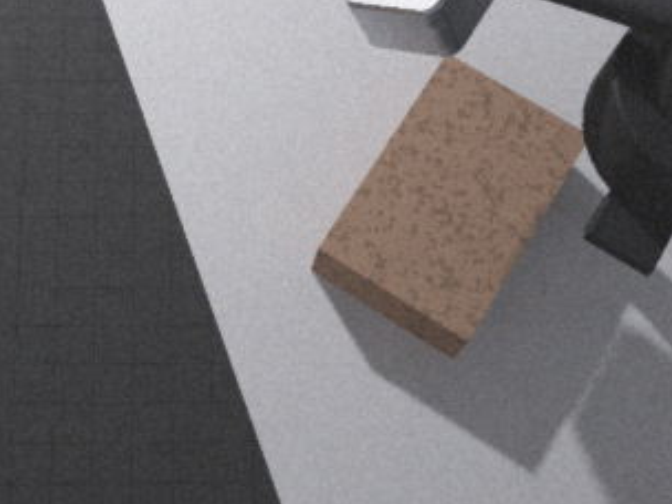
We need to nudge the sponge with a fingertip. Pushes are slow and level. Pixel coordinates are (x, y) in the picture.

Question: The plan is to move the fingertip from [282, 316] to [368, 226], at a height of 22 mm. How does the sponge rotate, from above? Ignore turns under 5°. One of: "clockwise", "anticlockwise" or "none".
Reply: clockwise
